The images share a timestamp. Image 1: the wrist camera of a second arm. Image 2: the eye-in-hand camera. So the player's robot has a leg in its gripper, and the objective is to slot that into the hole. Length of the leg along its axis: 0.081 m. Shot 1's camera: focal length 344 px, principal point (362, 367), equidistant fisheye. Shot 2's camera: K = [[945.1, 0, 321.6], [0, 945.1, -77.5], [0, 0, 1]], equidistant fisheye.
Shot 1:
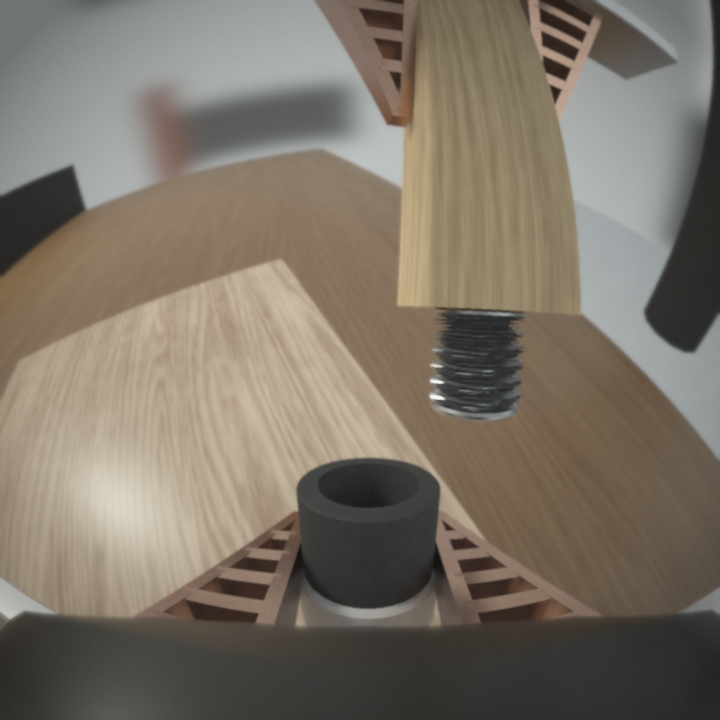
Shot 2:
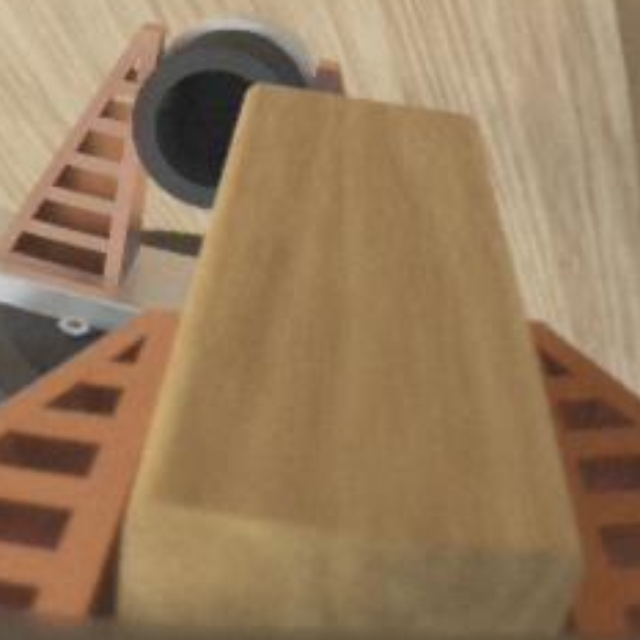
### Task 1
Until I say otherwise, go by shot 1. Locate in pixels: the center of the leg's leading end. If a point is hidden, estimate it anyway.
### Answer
(474, 407)

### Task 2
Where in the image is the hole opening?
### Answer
(368, 482)

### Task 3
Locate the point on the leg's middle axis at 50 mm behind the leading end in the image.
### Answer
(473, 125)

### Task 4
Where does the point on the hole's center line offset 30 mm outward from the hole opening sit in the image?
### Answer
(367, 297)

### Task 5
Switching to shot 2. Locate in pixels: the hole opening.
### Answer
(215, 130)

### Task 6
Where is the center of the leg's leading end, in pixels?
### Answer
(347, 157)

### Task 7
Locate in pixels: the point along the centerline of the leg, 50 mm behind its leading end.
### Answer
(340, 367)

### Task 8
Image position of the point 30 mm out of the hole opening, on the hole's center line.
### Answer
(174, 193)

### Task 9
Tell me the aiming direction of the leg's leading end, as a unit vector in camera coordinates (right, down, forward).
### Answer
[0.04, -0.08, 1.00]

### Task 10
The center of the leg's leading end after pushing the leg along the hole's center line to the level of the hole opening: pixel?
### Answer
(348, 135)

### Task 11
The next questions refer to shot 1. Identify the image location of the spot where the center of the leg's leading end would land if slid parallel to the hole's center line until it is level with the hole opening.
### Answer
(469, 471)

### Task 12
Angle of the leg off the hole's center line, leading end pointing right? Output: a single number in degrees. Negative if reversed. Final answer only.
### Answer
-1

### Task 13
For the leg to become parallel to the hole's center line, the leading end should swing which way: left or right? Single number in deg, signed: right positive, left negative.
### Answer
1

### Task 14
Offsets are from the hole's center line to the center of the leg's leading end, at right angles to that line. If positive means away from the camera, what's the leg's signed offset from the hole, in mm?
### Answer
+6 mm

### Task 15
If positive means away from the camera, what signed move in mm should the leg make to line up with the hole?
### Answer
-6 mm

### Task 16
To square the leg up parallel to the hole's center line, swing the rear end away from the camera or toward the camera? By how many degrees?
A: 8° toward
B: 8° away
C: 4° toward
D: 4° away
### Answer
D

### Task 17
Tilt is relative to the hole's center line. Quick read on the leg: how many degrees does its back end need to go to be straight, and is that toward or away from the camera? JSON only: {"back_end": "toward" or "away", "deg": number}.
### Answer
{"back_end": "away", "deg": 4}

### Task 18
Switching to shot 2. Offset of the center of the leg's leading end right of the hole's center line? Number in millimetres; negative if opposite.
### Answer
18

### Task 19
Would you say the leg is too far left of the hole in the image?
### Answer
No
